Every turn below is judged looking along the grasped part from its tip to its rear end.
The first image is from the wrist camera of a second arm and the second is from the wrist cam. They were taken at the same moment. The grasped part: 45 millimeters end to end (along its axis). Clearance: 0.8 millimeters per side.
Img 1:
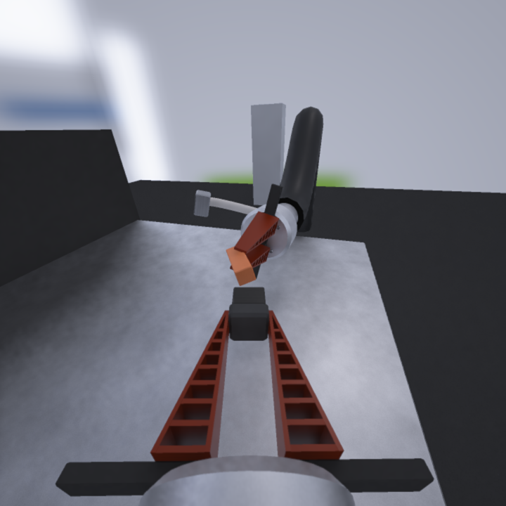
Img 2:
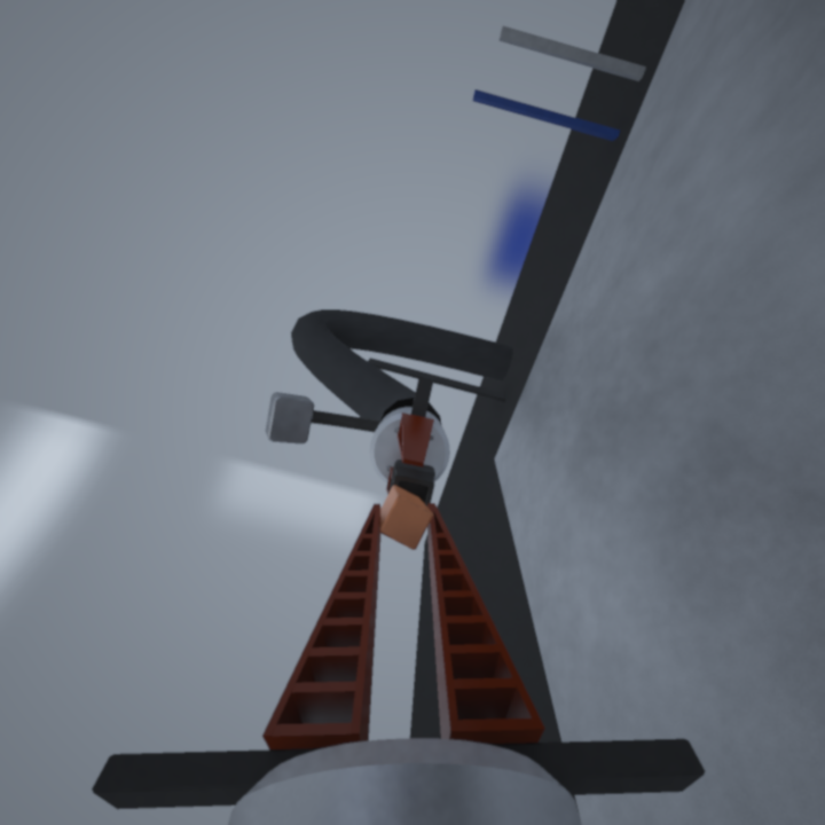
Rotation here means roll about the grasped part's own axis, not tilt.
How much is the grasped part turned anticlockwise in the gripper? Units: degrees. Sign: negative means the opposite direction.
28
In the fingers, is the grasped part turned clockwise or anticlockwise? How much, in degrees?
28° anticlockwise
